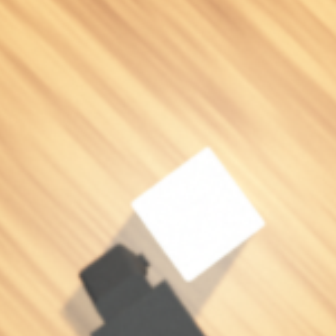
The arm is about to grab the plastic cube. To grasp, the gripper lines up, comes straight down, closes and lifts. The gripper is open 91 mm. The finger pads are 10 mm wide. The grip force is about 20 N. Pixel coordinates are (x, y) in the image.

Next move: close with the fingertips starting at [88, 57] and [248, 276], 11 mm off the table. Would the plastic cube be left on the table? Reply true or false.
false
